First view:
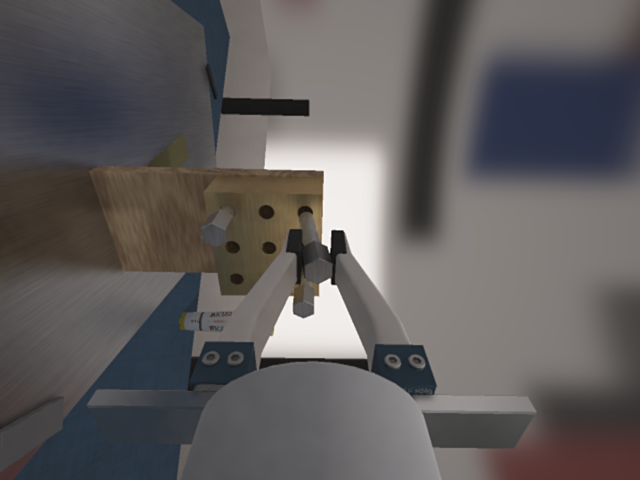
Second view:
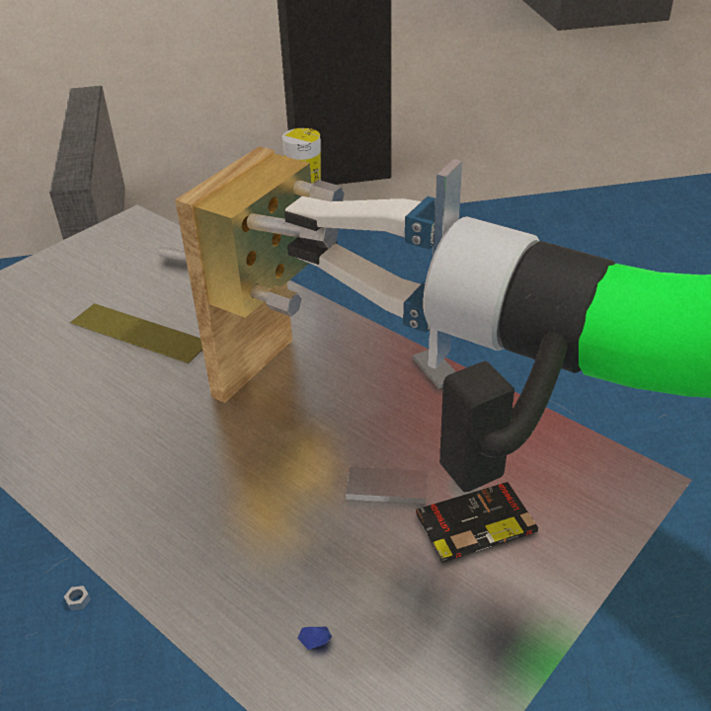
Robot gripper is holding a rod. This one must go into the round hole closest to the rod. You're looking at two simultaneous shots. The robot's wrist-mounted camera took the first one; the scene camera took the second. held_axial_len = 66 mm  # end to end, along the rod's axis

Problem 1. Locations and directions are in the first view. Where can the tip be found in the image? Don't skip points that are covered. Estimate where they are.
[306, 217]

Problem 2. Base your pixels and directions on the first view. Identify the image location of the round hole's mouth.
[305, 212]

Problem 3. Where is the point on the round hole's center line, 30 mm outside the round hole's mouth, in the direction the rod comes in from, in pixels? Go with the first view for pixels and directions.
[303, 233]

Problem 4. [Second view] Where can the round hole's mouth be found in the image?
[246, 224]

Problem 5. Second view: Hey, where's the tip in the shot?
[250, 221]

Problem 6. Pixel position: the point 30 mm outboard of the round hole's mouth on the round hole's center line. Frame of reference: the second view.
[283, 235]

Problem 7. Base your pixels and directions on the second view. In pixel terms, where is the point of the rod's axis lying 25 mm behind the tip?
[280, 226]

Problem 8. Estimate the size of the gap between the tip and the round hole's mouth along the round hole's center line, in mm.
0.7

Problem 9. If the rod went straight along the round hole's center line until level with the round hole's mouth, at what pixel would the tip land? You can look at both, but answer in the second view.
[249, 220]

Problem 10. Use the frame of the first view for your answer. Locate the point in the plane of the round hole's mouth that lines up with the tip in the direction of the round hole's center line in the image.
[306, 217]

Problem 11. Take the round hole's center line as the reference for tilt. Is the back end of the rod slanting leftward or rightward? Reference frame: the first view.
It slants rightward.

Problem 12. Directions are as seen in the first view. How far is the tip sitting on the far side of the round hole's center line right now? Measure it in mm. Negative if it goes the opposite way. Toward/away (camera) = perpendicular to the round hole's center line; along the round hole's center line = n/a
3.4

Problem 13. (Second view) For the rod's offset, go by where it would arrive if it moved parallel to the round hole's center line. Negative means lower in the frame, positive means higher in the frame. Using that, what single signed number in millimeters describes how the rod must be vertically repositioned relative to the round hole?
-2.6 mm

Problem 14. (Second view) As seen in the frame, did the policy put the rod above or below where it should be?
Above
